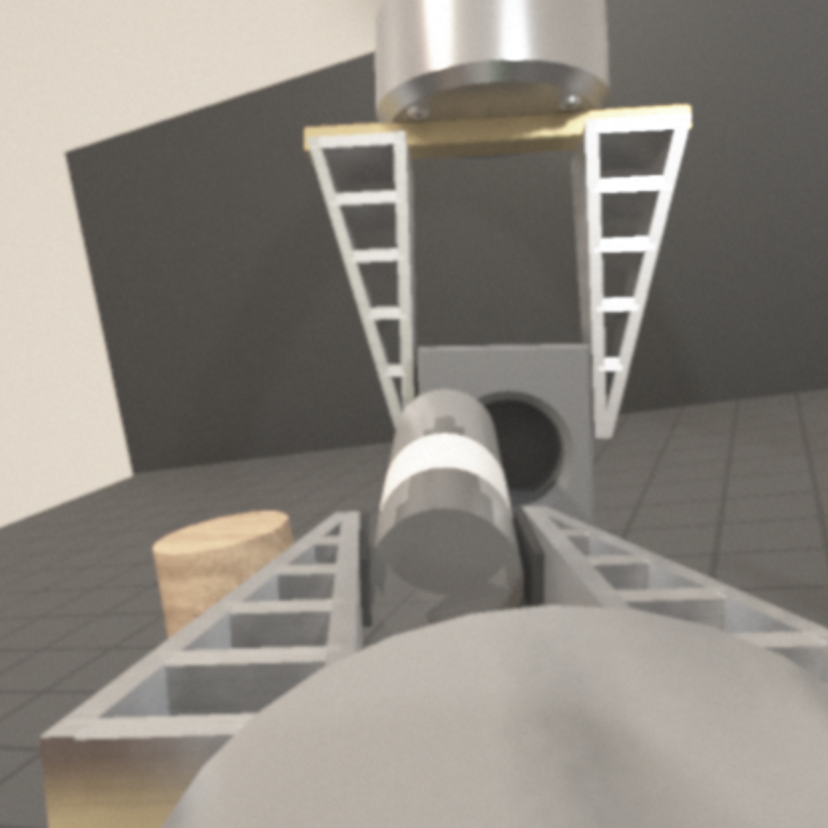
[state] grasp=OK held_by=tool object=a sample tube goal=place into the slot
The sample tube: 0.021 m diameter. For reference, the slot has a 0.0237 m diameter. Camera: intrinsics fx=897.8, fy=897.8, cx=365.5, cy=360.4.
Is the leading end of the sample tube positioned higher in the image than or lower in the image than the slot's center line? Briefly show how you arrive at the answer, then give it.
Leading end at (445, 435), slot at (509, 454)
Gap along the axis ≈ 2.2 mm
Pushed straight in, it lands at (445, 435)
Its miss has a component of 19.1 px toward the top of the picture
Scale that way ≈ 4.63 px/mm
Offset = 19.1 / 4.63 = 4.1 mm
So: Higher
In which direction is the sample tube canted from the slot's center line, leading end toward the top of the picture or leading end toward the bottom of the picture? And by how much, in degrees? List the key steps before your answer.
Leading end at (445, 435)
50 mm back along its center line: (445, 521)
If it were straight, that would be at (438, 464)
The difference has a component of 57.9 px toward the bottom of the picture
At about 6.27 px/mm, that's 57.9 / 6.27 = 9.2 mm
Its tail end leans asin(9.2 / 50) = 11° that way, so its leading end points toward the top of the picture
So: 11° up
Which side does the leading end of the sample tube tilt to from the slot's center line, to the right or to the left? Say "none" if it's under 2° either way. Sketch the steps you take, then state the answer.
Leading end at (445, 435)
50 mm back along its center line: (445, 521)
If it were straight, that would be at (438, 464)
The difference has a component of 6.5 px to the right
At about 6.29 px/mm, that's 6.5 / 6.29 = 1.0 mm
Its tail end leans asin(1.0 / 50) = 1° that way, so its leading end points to the left
So: none
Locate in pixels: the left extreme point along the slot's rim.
(454, 454)
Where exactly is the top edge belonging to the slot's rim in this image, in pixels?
(509, 400)
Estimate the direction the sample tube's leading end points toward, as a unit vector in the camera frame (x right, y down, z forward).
[0.09, -0.19, 0.98]
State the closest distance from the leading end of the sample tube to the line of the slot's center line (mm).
14.3
